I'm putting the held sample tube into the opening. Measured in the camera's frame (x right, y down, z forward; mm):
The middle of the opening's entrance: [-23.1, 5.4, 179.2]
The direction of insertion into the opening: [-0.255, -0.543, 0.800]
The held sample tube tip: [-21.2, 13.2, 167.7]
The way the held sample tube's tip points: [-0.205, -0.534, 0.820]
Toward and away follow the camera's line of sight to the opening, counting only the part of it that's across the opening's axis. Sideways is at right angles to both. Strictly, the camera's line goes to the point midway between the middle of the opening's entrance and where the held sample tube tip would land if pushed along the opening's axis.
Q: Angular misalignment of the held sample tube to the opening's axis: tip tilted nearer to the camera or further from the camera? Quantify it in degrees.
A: 1 degree further
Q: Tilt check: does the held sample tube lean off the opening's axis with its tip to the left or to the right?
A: Right
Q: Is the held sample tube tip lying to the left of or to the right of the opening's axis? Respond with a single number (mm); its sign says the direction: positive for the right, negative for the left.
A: -1.7
